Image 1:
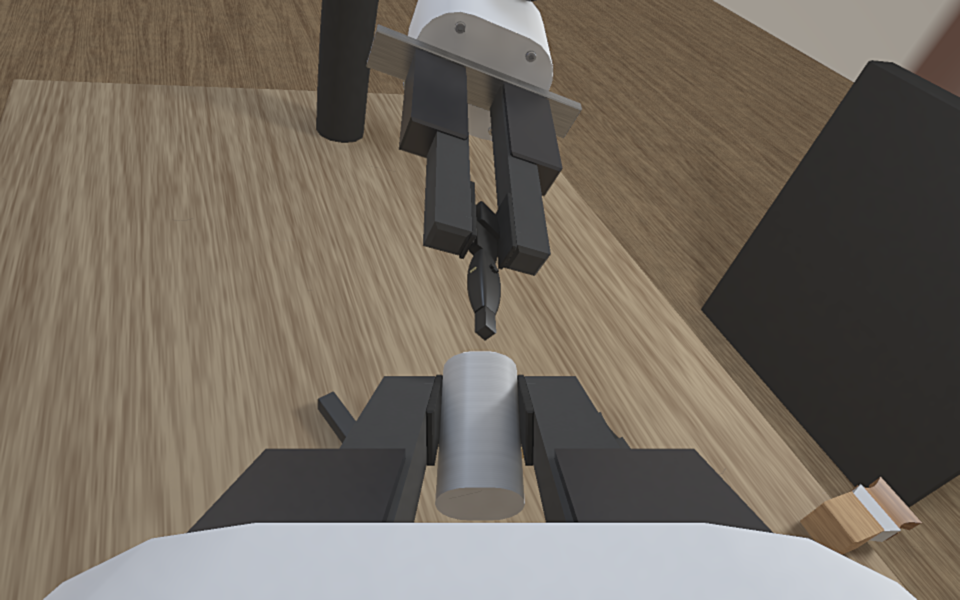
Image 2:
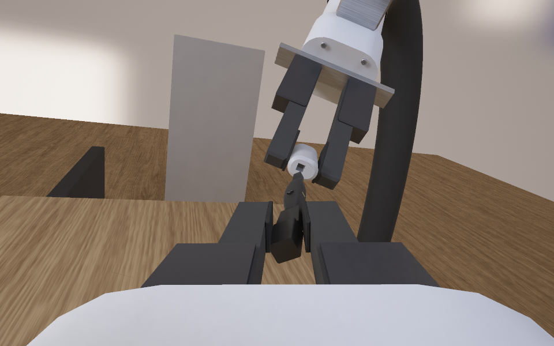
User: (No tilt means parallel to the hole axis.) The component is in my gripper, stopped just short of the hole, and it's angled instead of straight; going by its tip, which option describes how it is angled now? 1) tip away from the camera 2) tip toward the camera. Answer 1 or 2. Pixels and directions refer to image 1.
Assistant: 2

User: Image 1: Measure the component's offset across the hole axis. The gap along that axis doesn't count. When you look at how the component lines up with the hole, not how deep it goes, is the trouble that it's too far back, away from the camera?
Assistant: Yes
